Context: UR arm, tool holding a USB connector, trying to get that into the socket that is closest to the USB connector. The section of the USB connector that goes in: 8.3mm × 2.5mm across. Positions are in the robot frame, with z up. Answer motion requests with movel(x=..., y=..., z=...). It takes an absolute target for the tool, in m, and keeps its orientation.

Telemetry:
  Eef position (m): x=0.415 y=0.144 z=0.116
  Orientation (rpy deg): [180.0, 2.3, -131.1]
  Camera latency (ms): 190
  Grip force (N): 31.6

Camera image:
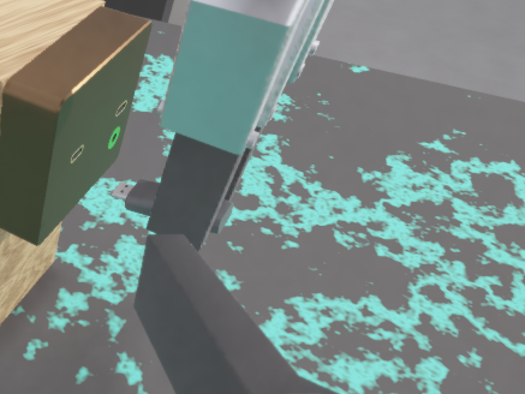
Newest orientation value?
[180.0, 2.3, -131.1]
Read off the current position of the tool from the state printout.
x=0.415 y=0.144 z=0.116
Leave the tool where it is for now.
movel(x=0.415, y=0.144, z=0.116)
